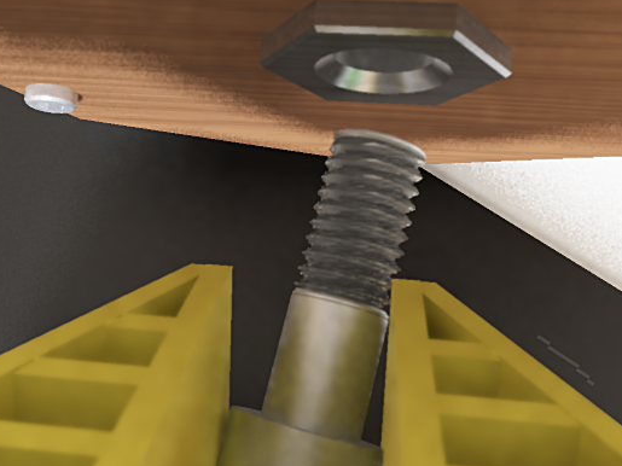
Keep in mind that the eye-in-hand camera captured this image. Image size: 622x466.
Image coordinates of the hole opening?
[382, 72]
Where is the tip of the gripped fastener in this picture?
[379, 144]
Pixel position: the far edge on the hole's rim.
[381, 88]
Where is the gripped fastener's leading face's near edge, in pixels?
[380, 131]
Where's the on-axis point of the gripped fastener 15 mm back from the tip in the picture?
[335, 324]
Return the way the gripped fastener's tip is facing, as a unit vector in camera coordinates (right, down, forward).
[0.26, -0.93, 0.24]
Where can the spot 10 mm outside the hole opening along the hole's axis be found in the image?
[377, 183]
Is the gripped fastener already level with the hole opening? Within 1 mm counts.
no
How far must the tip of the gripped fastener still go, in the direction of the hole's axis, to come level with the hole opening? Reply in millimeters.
7 mm
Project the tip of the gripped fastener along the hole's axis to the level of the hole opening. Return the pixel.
[384, 57]
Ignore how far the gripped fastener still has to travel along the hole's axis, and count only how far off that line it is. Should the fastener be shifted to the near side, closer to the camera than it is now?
No
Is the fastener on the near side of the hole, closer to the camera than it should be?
Yes
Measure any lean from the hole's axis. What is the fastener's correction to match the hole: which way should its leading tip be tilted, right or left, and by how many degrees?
Left, 11 degrees
